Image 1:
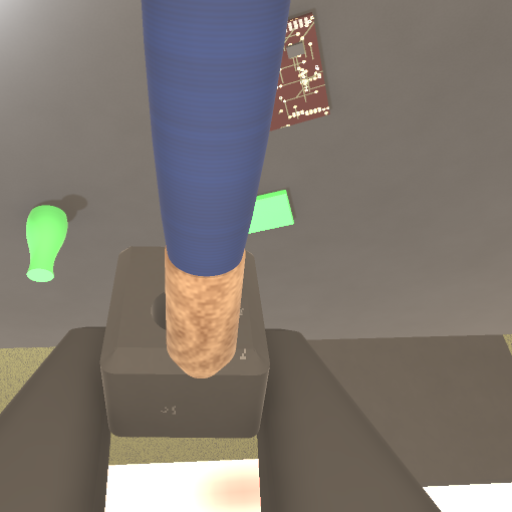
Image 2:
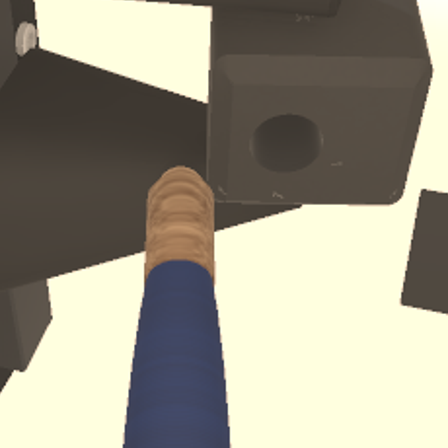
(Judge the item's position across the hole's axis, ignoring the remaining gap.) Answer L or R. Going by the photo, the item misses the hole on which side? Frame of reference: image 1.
R

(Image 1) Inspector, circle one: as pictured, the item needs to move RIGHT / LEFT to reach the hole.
Left

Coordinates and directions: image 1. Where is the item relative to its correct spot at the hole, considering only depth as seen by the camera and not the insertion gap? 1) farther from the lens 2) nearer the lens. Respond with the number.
2
